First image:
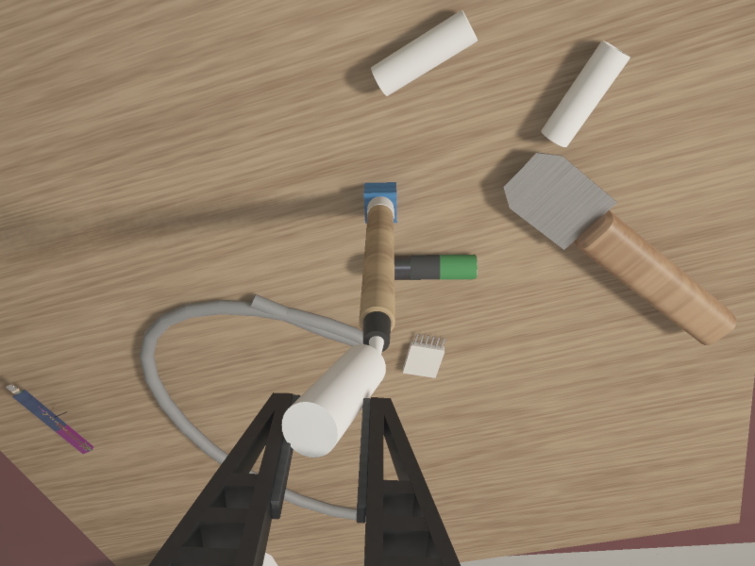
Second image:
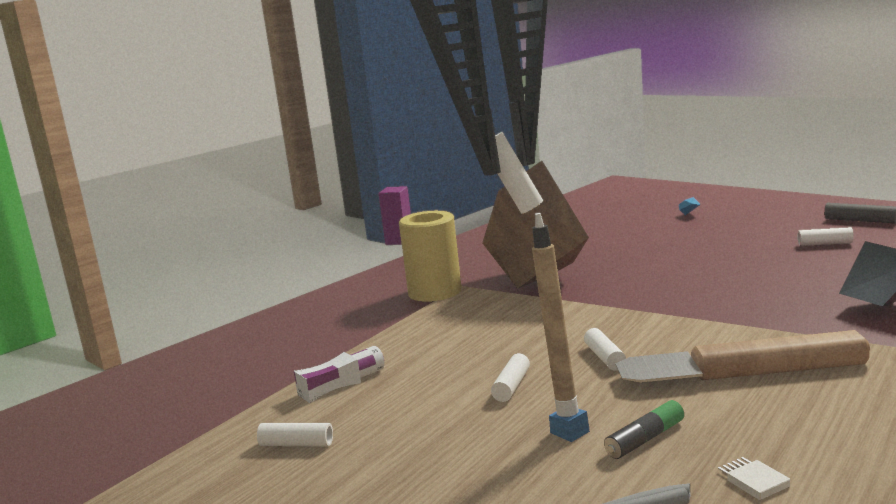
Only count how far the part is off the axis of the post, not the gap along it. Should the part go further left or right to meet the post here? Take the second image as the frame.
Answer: right

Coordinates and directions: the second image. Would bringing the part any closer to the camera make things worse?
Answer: Yes

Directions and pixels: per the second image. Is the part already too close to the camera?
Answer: Yes

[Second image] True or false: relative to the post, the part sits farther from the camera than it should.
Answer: False

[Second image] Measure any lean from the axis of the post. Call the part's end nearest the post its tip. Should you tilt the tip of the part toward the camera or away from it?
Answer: away

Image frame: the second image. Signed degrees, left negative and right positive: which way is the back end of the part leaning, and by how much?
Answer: -22.0°

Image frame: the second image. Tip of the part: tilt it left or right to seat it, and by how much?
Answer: Left by 22.0°

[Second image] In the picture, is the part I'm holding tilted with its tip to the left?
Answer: No
